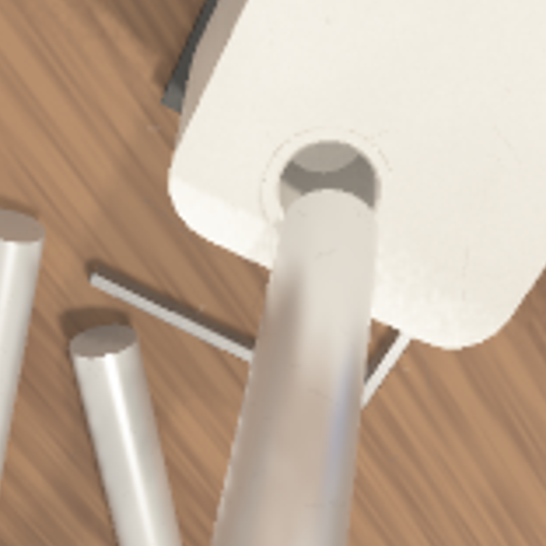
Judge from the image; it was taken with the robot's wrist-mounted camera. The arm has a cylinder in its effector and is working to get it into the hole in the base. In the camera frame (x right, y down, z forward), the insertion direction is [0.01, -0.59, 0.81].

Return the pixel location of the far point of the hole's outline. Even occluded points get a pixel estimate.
(330, 239)
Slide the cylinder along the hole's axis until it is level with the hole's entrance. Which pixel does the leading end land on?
(328, 212)
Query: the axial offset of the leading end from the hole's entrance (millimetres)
8
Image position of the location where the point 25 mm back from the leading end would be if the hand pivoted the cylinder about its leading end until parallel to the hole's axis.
(335, 319)
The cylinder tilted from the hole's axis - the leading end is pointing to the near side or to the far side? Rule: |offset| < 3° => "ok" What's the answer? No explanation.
Near side
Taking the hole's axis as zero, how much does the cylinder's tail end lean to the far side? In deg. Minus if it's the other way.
5
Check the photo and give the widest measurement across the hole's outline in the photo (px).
99
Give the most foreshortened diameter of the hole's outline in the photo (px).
94
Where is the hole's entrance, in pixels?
(327, 192)
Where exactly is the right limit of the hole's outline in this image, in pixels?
(377, 188)
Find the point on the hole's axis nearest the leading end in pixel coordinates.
(328, 214)
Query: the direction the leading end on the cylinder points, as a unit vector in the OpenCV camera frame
[0.11, -0.66, 0.74]
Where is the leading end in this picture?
(329, 234)
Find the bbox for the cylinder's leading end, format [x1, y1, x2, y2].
[280, 189, 378, 277]
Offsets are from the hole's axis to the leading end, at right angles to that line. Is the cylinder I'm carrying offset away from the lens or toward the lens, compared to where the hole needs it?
It's offset away from the lens.
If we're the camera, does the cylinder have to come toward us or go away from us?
toward us
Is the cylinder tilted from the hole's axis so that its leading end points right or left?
Right
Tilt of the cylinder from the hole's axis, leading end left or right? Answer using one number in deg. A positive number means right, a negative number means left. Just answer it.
6
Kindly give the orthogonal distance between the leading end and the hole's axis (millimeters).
3
